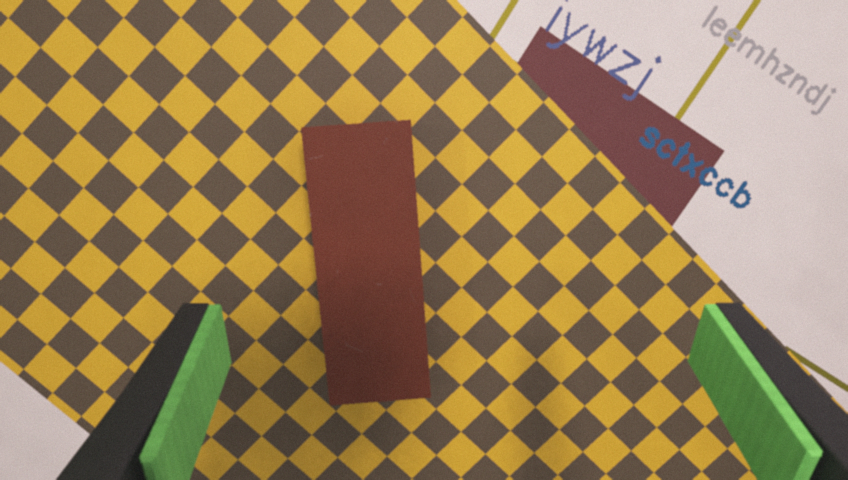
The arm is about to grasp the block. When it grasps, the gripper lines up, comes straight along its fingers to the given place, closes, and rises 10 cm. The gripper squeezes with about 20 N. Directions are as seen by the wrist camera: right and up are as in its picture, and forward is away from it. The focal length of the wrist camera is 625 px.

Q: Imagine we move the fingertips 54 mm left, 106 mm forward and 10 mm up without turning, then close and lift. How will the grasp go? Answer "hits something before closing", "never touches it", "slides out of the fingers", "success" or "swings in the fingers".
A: hits something before closing
